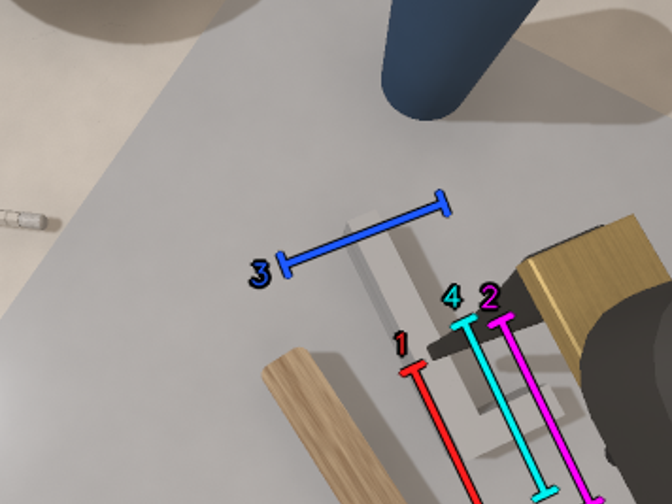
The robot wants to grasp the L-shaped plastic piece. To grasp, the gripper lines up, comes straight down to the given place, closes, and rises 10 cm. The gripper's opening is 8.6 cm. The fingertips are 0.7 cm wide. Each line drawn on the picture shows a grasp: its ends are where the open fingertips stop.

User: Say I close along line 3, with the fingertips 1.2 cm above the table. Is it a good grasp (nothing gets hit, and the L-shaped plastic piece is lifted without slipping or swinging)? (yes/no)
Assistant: yes
